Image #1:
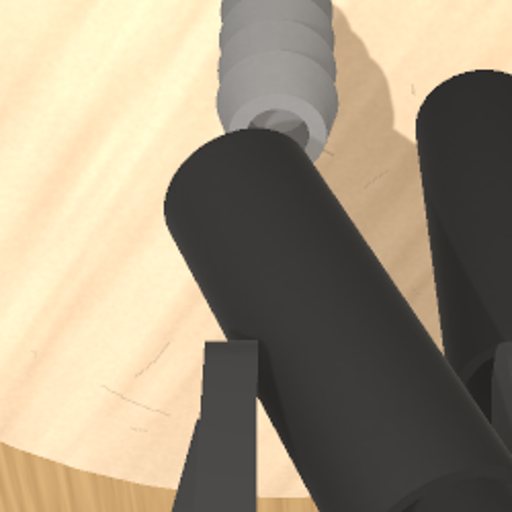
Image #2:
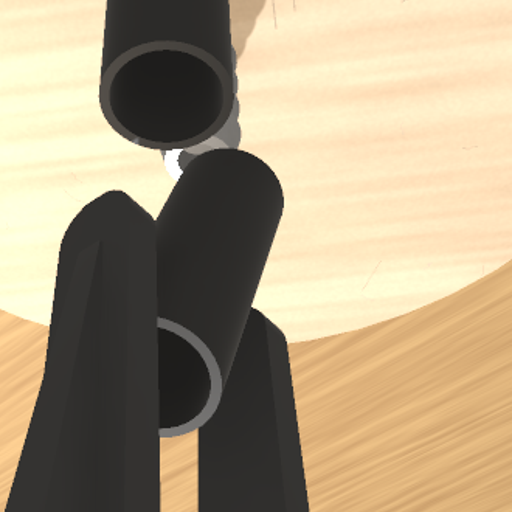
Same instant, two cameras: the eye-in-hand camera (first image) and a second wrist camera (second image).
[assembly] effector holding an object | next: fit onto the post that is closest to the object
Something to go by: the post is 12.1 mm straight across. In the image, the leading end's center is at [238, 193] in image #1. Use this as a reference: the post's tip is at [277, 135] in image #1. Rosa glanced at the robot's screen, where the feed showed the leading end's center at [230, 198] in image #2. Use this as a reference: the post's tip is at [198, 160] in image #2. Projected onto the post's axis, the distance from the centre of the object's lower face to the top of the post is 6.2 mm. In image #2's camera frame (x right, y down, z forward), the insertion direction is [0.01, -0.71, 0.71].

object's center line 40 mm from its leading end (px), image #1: [419, 492]
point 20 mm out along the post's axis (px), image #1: [278, 266]
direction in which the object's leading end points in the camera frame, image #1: [-0.39, -0.62, 0.68]
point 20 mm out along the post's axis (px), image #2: [200, 262]
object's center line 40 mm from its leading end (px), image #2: [162, 352]
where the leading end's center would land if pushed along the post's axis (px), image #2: [228, 168]
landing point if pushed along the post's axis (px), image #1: [239, 155]
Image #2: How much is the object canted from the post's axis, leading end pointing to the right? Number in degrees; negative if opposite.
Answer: 11.7
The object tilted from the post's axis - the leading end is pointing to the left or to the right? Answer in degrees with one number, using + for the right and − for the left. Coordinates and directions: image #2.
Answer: 11.7
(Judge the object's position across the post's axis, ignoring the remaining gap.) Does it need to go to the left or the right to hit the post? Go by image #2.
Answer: left
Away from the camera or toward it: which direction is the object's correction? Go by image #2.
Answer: Toward the camera.
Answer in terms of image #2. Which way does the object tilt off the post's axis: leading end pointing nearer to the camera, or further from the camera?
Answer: further
